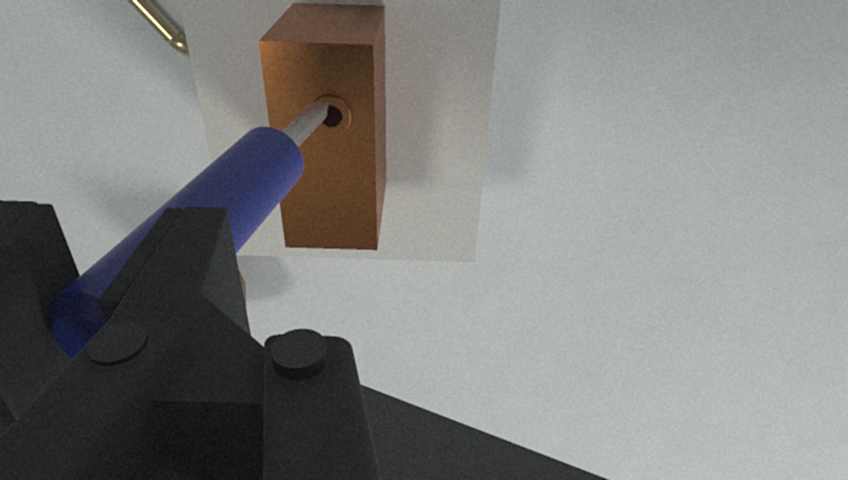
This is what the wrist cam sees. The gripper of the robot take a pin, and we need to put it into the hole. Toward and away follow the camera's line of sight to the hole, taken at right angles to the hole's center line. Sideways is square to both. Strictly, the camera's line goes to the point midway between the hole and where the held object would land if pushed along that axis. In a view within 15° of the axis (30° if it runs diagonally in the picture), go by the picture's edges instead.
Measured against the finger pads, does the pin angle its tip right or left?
Right
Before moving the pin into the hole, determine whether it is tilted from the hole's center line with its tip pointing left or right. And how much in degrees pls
10 degrees right
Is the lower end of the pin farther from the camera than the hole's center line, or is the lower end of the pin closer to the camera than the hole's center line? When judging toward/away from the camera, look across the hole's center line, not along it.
Closer
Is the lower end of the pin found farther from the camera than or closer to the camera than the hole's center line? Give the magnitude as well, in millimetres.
5.4 mm closer
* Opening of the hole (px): (330, 116)
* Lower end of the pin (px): (327, 101)
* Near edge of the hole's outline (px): (334, 107)
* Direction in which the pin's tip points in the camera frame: [0.22, -0.54, 0.81]
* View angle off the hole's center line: 24 degrees
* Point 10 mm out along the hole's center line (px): (324, 132)
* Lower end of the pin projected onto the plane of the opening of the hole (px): (329, 95)
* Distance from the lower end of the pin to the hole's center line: 5.8 mm
